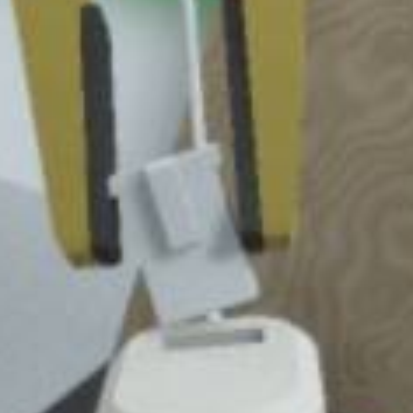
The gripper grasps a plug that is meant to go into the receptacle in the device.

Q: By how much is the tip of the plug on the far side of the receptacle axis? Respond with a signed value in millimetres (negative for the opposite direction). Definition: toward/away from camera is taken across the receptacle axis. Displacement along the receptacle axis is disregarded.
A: 4
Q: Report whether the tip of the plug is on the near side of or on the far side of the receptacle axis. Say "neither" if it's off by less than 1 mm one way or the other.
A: far side
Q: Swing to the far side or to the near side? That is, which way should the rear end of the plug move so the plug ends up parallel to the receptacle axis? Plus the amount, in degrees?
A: 8° to the near side
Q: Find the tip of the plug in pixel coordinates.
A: x=211, y=309
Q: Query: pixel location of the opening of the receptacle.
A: x=212, y=339
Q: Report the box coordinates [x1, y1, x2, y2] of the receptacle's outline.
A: [159, 327, 264, 351]
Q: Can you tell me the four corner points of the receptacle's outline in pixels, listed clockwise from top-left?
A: x=162, y=336, x=264, y=327, x=264, y=342, x=159, y=351
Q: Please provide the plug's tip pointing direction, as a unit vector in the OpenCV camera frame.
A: [0.30, 0.95, 0.11]
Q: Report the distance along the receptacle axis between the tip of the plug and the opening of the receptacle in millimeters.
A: 2 mm
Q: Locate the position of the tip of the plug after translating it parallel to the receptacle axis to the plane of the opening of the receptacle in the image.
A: x=212, y=326
